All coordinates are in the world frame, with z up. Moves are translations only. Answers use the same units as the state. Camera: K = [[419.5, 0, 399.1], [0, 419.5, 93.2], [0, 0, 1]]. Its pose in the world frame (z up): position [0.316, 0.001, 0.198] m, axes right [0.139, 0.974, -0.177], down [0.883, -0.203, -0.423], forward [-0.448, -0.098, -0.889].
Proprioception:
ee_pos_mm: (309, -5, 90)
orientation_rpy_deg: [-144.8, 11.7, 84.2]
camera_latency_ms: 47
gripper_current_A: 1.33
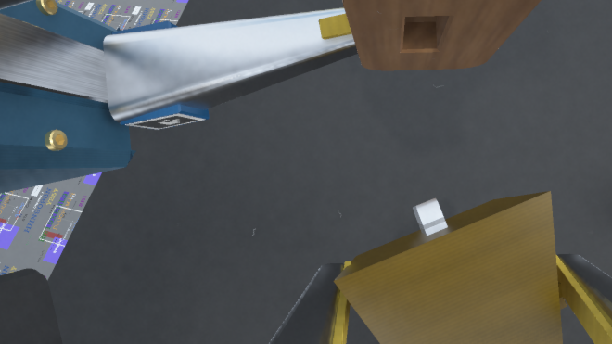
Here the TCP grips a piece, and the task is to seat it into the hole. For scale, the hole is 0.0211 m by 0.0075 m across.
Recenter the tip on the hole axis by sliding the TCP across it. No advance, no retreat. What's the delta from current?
(8, 4, 26)
